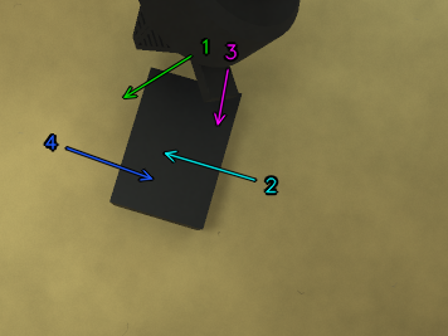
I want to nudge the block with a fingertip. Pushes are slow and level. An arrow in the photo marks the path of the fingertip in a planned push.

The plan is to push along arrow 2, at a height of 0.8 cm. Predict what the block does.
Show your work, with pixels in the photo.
The push goes from (254, 180) to (165, 153).
In the photo, it goes mostly left.
The center of mass is at (174, 152).
The push's line passes through the center of mass.
Pushing left, through the center of mass, slides it with almost no turn.
Answer: It slides along with almost no turn.
